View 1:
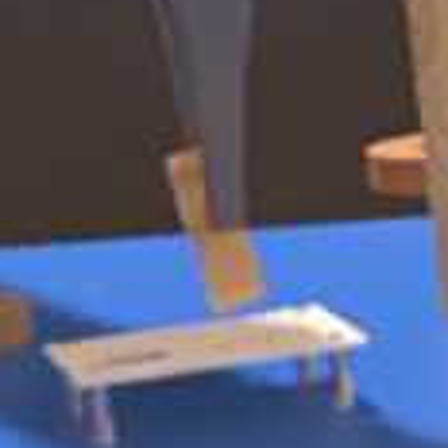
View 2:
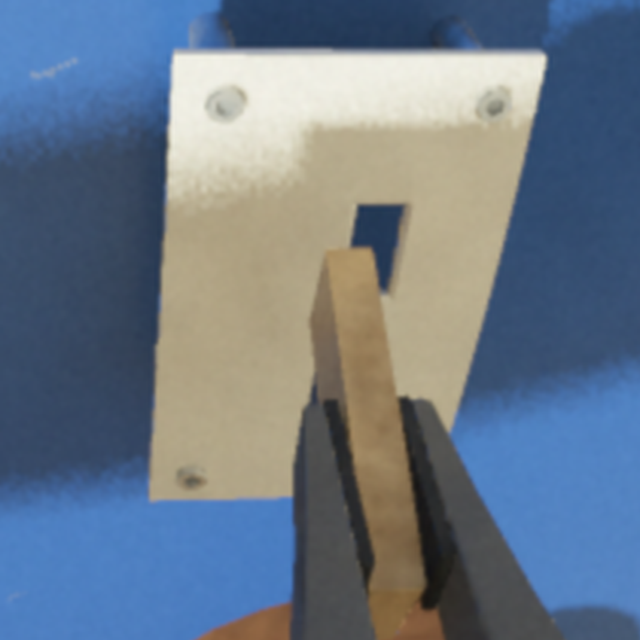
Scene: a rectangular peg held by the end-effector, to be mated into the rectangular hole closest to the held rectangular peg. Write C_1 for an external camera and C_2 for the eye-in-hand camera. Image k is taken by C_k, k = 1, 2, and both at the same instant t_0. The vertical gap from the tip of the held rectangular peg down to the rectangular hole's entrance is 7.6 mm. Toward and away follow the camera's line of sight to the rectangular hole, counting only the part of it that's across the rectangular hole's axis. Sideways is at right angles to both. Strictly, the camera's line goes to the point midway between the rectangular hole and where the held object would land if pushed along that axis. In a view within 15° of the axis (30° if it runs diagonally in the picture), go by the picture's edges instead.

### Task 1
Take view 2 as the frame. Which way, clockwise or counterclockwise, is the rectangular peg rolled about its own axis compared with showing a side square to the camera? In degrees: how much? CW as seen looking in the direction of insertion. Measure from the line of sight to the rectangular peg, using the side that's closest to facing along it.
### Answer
Clockwise, 14°

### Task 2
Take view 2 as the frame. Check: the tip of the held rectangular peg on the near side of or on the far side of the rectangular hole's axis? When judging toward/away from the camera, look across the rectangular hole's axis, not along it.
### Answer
Near side

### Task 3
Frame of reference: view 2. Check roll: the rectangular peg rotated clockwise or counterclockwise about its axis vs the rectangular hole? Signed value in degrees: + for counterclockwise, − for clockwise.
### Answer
1

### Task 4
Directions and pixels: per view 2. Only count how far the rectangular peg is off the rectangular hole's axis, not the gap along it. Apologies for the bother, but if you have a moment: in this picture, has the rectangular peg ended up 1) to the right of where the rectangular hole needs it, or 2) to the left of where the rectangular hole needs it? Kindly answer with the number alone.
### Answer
2

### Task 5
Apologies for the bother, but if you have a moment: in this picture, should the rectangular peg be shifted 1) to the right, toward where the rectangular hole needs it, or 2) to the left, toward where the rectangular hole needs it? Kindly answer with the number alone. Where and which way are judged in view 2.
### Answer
1

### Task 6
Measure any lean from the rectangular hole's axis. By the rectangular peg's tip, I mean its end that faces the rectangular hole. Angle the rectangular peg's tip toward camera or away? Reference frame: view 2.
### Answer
away

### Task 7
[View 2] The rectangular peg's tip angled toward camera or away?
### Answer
toward

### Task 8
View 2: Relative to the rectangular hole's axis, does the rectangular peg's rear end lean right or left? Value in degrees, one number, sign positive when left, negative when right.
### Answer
6

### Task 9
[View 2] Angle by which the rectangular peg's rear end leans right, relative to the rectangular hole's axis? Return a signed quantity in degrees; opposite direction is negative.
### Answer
-6
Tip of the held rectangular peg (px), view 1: (240, 304)
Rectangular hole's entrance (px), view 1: (242, 340)
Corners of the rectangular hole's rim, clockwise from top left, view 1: (211, 342), (266, 334), (273, 339), (217, 347)
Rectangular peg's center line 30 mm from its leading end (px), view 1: (202, 187)
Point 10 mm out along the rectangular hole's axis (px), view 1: (238, 300)
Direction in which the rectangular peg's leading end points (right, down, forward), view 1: [0.30, 0.93, 0.23]
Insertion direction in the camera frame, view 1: [0.08, 0.97, 0.22]
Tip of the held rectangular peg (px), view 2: (339, 284)
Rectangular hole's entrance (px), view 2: (374, 254)
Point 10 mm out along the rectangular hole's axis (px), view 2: (392, 309)
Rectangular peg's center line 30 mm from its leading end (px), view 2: (371, 529)
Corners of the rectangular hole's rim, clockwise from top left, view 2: (357, 207), (408, 206), (389, 298), (341, 300)
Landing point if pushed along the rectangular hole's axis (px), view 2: (327, 243)
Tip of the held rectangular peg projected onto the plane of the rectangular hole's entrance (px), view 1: (242, 334)
